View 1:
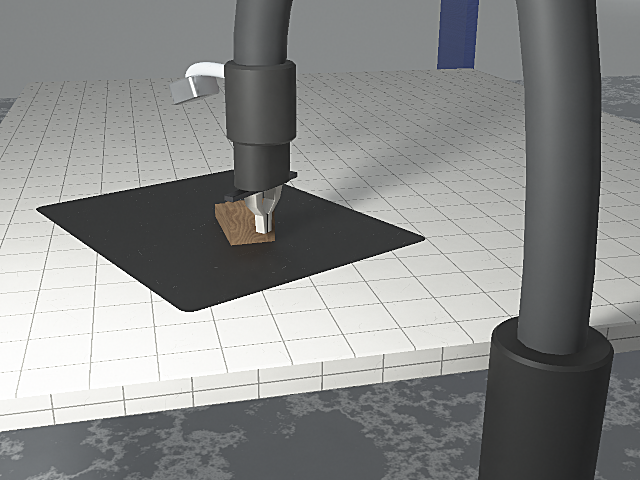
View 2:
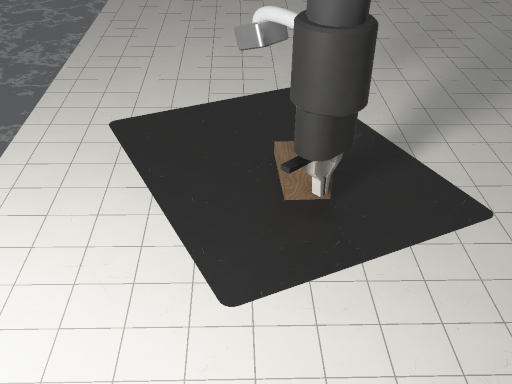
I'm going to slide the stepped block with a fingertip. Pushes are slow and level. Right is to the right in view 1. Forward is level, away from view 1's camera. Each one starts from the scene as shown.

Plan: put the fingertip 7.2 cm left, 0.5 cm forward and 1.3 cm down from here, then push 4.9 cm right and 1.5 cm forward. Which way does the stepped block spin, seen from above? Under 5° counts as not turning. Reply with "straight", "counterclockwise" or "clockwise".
counterclockwise

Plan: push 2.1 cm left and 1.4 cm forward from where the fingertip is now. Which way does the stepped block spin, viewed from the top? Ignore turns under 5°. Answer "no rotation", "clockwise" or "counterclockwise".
clockwise
